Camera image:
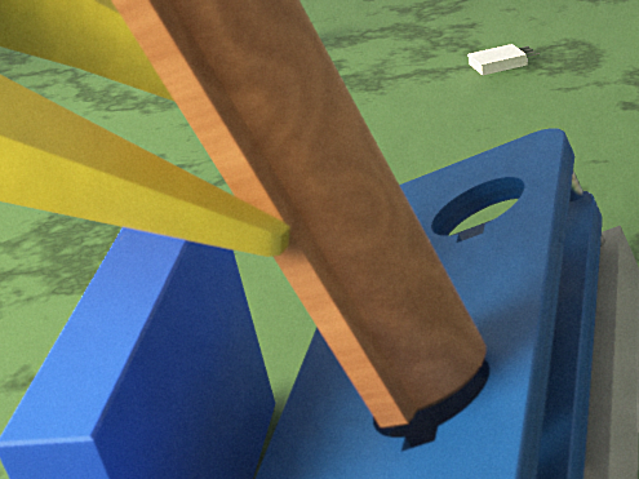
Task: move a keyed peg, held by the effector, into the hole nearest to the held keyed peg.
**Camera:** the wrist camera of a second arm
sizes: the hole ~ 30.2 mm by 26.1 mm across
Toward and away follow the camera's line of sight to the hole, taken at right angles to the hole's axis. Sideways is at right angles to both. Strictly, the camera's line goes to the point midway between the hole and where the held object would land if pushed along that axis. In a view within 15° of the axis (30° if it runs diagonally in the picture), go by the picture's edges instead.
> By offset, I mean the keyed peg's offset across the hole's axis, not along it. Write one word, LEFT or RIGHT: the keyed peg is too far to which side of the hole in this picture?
RIGHT

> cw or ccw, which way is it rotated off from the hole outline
cw

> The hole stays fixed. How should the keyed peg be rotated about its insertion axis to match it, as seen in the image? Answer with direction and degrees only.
counterclockwise 17 degrees

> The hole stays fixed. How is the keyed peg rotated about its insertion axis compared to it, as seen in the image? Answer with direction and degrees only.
clockwise 17 degrees

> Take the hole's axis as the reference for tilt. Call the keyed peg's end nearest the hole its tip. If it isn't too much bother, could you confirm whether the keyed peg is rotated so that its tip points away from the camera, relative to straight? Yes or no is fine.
No

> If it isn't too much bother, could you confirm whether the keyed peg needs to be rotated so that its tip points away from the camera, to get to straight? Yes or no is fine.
Yes

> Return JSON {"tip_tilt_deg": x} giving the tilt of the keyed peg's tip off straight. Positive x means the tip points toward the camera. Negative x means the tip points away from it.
{"tip_tilt_deg": 2}

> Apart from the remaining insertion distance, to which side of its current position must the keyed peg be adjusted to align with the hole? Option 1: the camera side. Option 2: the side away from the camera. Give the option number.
1

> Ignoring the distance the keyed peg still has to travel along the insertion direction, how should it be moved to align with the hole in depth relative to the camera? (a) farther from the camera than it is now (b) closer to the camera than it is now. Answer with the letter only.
b
